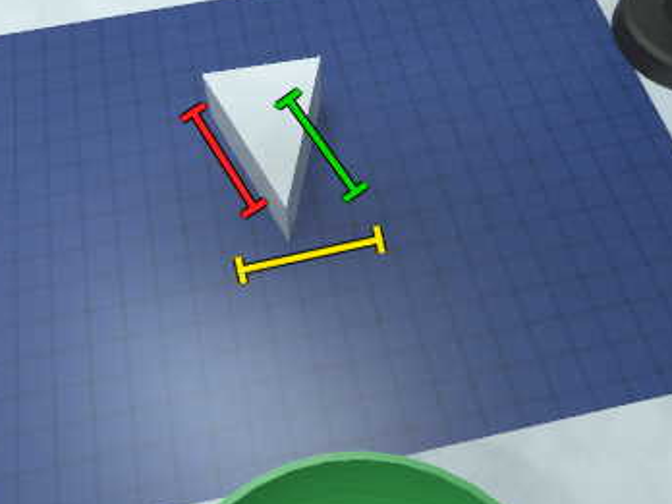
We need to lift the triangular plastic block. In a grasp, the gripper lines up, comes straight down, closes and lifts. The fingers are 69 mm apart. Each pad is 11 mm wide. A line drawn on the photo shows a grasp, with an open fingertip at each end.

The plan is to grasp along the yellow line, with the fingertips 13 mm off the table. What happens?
The fingers miss it, and close on air.
